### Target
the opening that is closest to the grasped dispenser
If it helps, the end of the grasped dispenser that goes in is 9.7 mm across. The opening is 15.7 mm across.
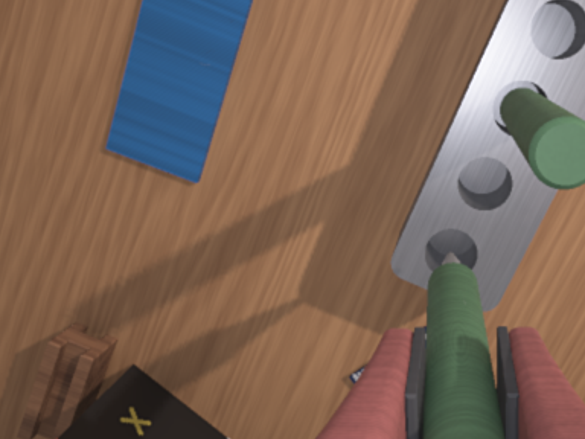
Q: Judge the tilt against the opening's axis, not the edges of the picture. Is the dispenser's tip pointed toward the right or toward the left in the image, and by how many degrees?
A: Toward the left, 2°

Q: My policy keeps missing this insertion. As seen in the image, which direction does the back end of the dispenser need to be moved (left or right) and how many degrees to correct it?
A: Left, 2 degrees

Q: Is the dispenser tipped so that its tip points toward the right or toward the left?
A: Its tip points toward the left.

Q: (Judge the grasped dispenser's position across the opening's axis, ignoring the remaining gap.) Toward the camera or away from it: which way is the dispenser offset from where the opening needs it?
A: Toward

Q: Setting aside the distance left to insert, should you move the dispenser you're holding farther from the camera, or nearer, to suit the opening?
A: Farther

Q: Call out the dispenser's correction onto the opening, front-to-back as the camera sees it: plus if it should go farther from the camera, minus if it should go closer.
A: +3.6 mm
